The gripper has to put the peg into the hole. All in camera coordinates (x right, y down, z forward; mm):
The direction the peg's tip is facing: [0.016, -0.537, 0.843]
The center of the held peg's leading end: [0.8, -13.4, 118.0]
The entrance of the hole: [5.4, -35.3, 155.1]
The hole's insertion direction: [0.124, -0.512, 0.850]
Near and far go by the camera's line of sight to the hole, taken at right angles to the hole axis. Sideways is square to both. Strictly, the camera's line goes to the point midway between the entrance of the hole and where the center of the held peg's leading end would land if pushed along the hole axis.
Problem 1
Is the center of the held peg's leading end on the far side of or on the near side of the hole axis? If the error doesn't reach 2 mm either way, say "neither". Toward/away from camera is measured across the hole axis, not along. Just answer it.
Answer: neither
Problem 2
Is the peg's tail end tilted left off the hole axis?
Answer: No
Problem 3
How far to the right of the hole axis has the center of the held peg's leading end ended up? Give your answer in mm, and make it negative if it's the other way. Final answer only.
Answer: 0.7
